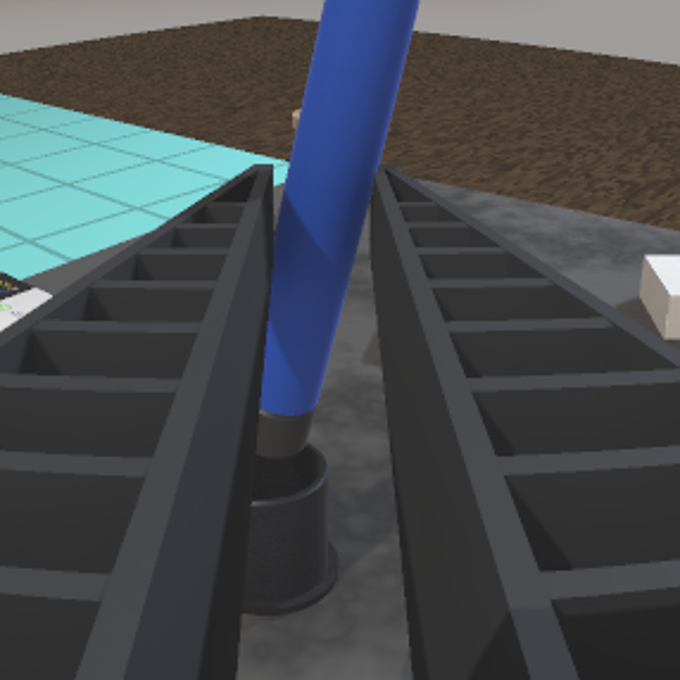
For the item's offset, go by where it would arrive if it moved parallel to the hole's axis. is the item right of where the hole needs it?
yes

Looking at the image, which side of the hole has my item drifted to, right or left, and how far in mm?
Right, 1.0 mm

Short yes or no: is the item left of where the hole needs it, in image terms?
No

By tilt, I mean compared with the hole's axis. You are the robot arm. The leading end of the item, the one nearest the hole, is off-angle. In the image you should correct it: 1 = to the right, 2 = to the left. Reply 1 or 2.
1

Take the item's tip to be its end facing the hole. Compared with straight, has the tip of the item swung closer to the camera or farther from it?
farther

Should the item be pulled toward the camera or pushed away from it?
pushed

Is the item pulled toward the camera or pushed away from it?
pulled
